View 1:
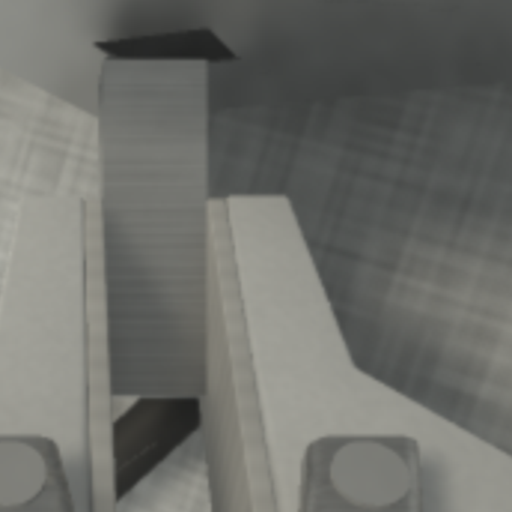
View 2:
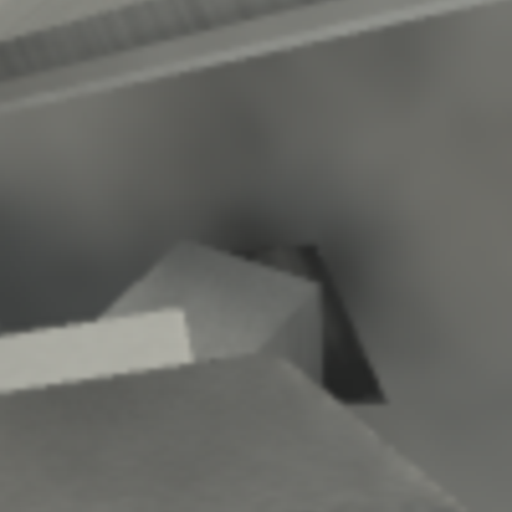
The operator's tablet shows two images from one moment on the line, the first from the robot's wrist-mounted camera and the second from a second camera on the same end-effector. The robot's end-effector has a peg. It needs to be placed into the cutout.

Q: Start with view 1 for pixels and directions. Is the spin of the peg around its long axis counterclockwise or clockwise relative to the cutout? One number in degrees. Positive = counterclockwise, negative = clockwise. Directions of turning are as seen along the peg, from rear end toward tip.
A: -24.5
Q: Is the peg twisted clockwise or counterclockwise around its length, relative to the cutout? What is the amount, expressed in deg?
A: 24.5 degrees clockwise
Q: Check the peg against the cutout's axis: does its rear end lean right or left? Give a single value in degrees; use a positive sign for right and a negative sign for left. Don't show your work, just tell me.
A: 0.0
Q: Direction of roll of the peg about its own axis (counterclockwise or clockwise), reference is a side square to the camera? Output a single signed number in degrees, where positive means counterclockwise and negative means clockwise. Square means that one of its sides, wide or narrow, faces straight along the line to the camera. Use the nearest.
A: -5.1
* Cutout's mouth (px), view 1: [167, 51]
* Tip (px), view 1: [150, 70]
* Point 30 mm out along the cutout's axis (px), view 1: [168, 410]
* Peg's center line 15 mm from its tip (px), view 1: [150, 248]
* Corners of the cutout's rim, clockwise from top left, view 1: [94, 43], [206, 29], [237, 59], [134, 71]
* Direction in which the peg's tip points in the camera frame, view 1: [0.00, -1.00, 0.01]
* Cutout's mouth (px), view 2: [279, 329]
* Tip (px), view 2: [256, 321]
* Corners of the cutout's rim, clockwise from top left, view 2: [179, 261], [314, 247], [383, 400], [248, 402]
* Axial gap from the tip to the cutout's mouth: 1.5 mm
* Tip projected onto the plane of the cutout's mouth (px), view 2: [271, 306]
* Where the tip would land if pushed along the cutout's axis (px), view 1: [150, 53]
